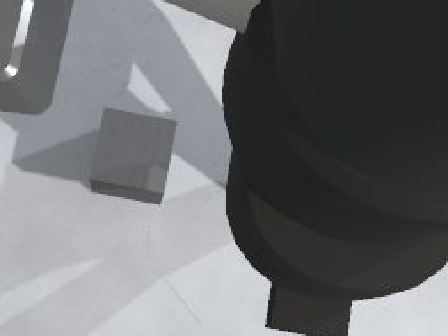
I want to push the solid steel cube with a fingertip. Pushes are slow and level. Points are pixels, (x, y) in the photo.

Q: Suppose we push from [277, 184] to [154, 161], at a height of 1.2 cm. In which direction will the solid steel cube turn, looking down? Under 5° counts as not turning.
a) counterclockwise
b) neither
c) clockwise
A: b
